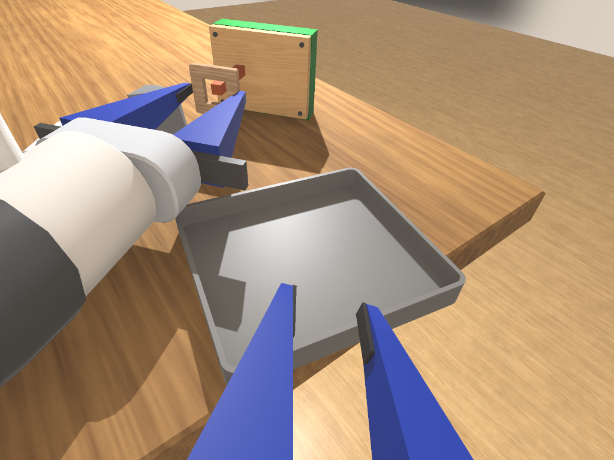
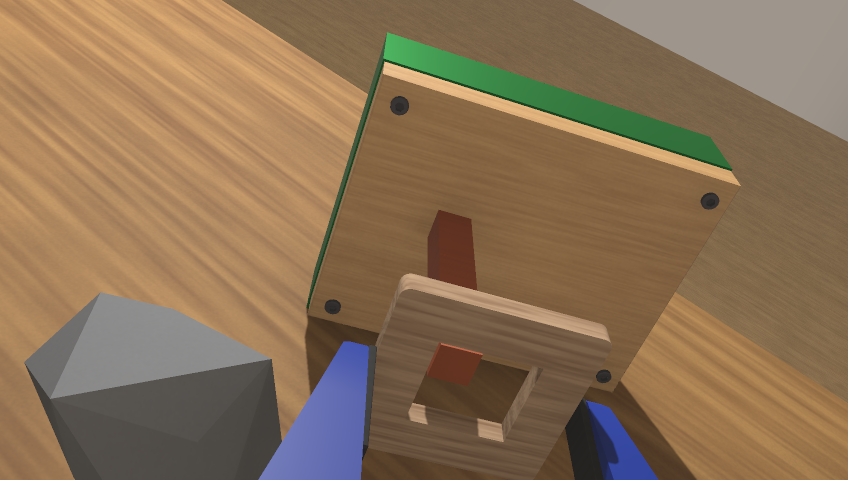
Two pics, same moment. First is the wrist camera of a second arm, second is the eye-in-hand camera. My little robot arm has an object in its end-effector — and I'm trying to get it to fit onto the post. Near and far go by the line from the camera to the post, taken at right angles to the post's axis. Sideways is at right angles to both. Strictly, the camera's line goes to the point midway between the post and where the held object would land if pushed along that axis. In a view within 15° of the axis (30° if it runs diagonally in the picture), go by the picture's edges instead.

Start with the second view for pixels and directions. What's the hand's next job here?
It's lined up and straight, so push it straight on.
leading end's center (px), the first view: [217, 90]
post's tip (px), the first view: [216, 89]
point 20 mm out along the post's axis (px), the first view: [204, 99]
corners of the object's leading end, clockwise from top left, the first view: [191, 62], [238, 68], [242, 117], [199, 110]
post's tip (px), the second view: [454, 365]
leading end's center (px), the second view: [471, 376]
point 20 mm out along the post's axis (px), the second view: [457, 446]
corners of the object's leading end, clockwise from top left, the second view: [403, 270], [610, 325], [528, 465], [344, 424]
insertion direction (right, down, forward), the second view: [0.00, -0.54, 0.84]
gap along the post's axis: 2.8 mm
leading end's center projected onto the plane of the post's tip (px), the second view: [470, 366]
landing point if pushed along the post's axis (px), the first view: [219, 89]
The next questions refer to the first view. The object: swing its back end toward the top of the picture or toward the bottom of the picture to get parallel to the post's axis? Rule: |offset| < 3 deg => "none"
none
